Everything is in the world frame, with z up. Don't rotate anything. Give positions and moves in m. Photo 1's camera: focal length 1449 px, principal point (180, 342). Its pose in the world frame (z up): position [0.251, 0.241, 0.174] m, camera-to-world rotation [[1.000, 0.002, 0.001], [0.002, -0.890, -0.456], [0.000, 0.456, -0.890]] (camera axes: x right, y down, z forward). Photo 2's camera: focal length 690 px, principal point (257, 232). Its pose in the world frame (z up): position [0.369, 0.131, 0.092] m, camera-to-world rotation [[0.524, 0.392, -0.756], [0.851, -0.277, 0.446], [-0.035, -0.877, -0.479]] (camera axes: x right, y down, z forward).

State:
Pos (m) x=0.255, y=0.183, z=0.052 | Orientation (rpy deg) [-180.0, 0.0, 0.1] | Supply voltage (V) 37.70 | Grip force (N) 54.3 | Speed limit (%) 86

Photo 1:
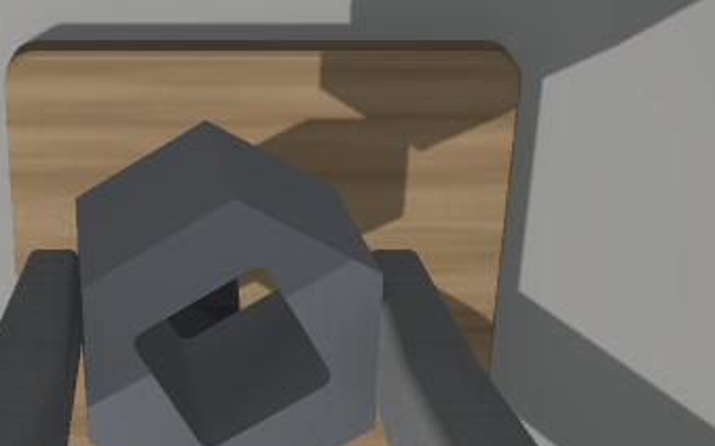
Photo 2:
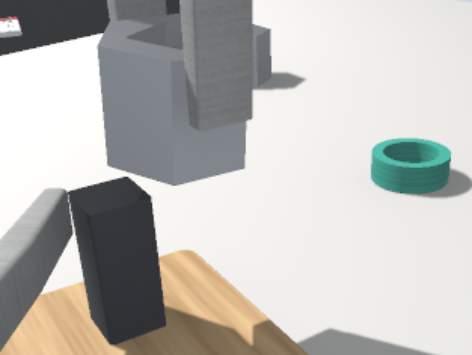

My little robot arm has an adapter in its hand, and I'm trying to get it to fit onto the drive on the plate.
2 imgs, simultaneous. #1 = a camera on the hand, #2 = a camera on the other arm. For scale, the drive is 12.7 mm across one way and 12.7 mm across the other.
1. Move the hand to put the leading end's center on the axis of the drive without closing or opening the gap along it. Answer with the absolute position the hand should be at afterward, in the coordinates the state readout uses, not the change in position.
x=0.253, y=0.169, z=0.052
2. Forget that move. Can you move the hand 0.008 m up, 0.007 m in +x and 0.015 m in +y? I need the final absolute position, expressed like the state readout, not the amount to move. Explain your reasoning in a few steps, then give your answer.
Now at x=0.255, y=0.183, z=0.052
Move by x=0.007, y=0.015, z=0.008
x: 0.255 + 0.007 = 0.262
y: 0.183 + 0.015 = 0.198
z: 0.052 + 0.008 = 0.060
So: x=0.262, y=0.198, z=0.060
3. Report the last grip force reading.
54.3 N
